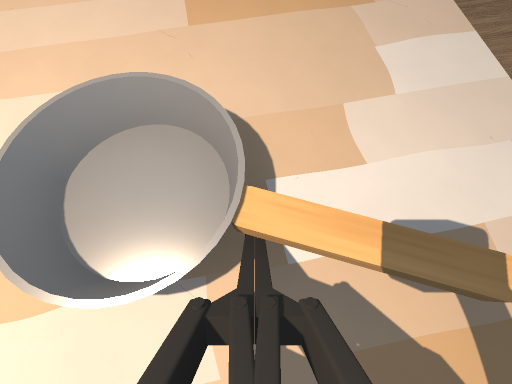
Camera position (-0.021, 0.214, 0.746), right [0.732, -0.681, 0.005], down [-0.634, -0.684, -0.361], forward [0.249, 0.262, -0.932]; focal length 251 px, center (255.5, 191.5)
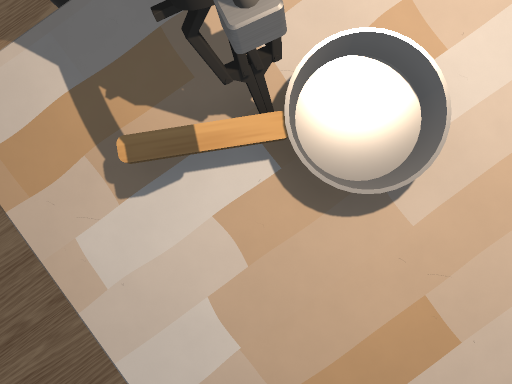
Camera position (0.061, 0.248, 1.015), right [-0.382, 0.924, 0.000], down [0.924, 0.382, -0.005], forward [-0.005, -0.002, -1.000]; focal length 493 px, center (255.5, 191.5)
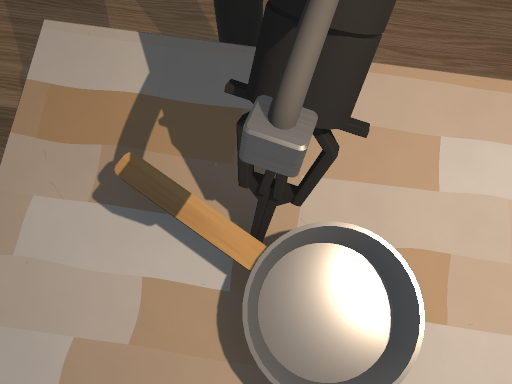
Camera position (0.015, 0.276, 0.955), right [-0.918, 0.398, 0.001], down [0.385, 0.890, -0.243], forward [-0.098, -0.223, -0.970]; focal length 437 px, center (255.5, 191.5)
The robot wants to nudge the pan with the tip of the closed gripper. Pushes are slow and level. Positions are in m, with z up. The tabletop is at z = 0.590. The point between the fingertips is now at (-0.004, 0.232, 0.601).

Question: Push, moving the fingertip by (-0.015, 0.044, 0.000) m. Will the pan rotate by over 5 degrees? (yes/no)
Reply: no
